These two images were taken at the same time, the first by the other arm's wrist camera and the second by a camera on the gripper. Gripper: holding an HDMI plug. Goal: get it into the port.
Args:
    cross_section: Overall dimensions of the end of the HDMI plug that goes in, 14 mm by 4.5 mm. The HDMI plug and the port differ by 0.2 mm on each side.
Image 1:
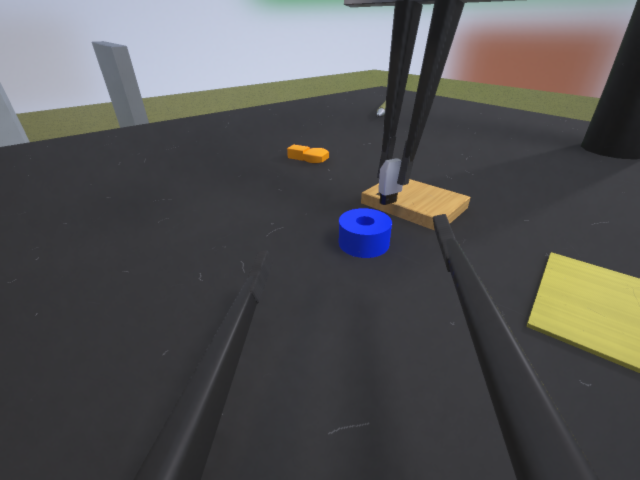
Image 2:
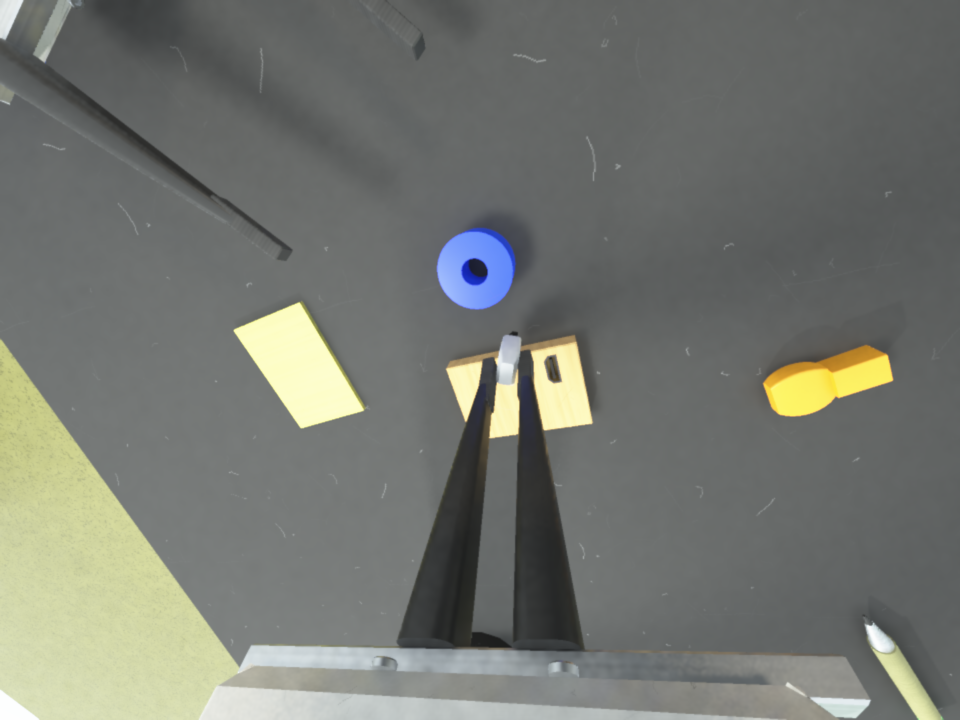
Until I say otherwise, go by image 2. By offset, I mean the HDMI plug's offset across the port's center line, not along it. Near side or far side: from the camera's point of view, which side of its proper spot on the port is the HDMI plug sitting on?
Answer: Near side
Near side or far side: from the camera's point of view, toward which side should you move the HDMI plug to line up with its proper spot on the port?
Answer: Far side
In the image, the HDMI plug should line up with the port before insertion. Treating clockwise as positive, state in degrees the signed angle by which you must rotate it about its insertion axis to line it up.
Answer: -22°
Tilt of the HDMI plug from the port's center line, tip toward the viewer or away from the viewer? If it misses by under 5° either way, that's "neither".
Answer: neither
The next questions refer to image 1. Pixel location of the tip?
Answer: [388, 202]
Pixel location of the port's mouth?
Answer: [384, 192]
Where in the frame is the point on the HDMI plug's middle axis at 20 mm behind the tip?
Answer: [391, 177]
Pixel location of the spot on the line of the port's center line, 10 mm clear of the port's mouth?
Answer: [386, 180]
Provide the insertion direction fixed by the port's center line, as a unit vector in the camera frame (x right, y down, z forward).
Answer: [0.02, 0.84, 0.55]
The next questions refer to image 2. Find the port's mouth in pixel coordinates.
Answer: [552, 369]
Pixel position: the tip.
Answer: [511, 344]
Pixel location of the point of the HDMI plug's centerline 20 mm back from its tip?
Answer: [508, 361]
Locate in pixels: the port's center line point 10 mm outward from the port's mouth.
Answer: [553, 378]
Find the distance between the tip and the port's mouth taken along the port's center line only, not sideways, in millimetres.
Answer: 3.7 mm
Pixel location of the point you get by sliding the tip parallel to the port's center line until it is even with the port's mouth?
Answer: [512, 341]
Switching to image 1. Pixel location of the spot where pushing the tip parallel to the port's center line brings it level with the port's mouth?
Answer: [388, 206]
